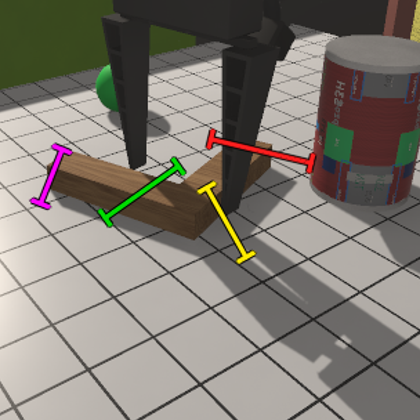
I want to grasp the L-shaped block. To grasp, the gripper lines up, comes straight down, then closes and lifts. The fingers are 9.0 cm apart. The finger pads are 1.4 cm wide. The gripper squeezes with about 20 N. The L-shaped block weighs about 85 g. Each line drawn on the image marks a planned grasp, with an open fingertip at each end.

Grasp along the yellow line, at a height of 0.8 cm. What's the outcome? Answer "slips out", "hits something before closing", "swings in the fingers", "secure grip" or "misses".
hits something before closing
